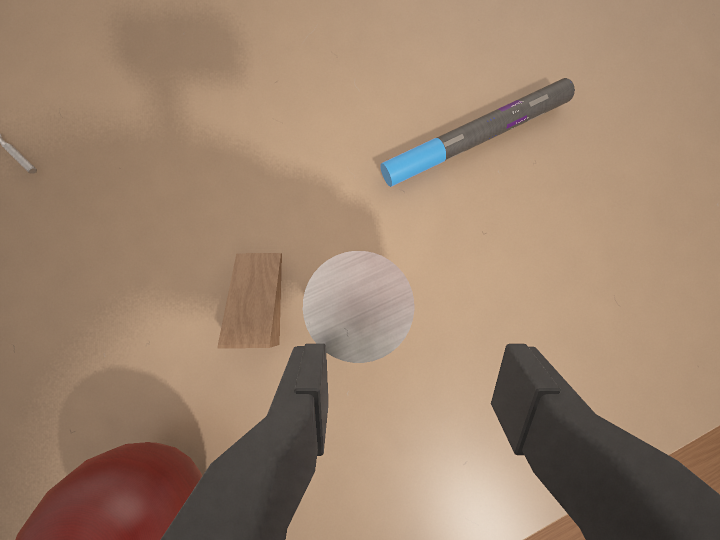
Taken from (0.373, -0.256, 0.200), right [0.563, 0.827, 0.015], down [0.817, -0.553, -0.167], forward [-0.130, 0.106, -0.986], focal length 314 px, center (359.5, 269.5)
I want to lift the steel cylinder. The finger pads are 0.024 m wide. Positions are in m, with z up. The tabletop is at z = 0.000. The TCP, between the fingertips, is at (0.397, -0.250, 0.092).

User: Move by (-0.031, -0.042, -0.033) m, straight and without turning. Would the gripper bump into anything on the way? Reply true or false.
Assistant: true

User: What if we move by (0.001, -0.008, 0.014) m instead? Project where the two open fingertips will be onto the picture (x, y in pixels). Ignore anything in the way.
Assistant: (299, 403) and (498, 402)

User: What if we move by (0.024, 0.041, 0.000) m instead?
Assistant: (471, 364) and (638, 364)

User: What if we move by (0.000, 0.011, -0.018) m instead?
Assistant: (355, 351) and (498, 351)

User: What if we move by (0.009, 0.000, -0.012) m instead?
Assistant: (343, 390) and (497, 390)

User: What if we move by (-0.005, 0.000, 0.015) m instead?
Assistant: (312, 367) and (509, 367)

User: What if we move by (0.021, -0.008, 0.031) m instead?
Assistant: (336, 503) and (588, 502)

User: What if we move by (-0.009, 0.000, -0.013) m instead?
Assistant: (318, 347) and (467, 348)

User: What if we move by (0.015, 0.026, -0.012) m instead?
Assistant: (411, 364) and (562, 364)
